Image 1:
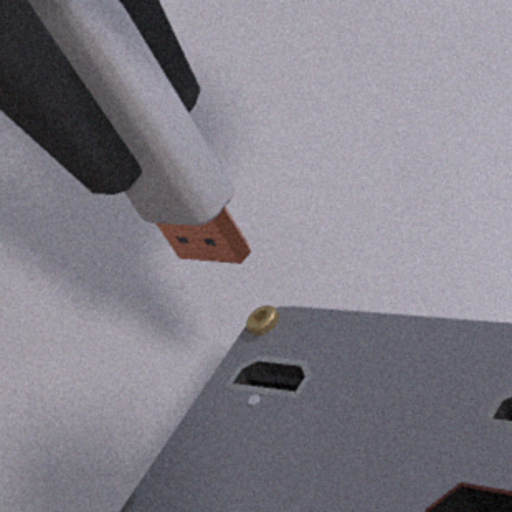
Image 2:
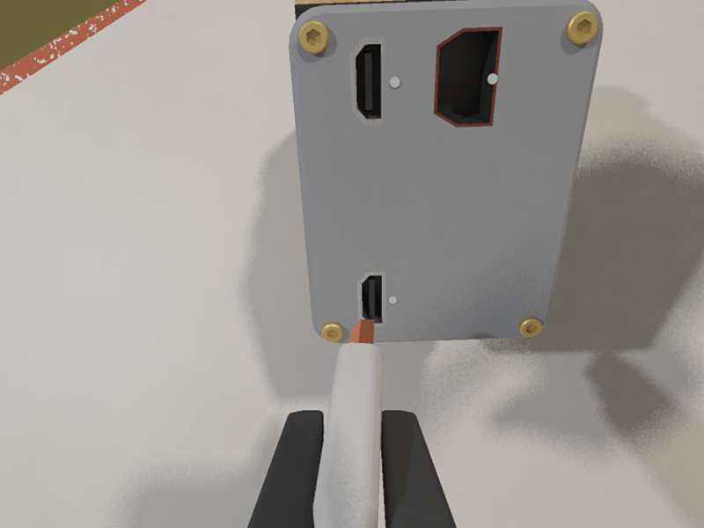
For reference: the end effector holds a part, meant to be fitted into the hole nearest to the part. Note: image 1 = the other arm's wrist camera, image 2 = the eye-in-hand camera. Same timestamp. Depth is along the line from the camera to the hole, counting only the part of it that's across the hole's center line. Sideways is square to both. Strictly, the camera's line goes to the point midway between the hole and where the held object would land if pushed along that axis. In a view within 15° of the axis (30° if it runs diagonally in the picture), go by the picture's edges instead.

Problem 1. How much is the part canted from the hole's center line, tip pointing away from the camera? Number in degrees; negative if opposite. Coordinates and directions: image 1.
-2

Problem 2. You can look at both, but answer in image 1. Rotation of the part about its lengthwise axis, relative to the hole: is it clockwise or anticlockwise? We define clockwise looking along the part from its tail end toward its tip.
clockwise

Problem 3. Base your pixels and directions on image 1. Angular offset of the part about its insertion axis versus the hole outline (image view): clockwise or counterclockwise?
clockwise

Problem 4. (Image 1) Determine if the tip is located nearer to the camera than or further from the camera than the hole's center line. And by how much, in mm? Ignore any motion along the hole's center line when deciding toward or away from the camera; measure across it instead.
3.3 mm nearer

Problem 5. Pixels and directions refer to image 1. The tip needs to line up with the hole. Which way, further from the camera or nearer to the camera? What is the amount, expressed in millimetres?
3.3 mm further

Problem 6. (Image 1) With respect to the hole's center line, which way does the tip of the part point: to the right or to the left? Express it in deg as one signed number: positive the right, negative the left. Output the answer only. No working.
-4
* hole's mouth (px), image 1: [271, 375]
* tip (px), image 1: [218, 252]
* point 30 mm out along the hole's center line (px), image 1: [172, 248]
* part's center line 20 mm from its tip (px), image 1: [151, 147]
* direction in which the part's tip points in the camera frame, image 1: [0.44, 0.67, 0.60]
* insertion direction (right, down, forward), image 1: [0.48, 0.61, 0.63]
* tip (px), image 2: [362, 346]
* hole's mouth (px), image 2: [371, 300]
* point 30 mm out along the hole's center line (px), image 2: [377, 378]
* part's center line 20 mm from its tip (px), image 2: [356, 419]
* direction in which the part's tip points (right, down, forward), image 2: [0.08, -0.47, 0.88]
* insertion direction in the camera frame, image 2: [0.00, -0.47, 0.88]
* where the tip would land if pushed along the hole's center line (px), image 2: [360, 282]
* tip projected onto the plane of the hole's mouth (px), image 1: [303, 365]

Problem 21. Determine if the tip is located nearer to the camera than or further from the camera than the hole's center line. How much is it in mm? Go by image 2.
5.6 mm nearer

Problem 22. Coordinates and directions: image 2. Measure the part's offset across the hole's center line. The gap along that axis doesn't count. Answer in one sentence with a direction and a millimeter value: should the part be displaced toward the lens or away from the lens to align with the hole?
It should be displaced 5.6 mm away from the lens.
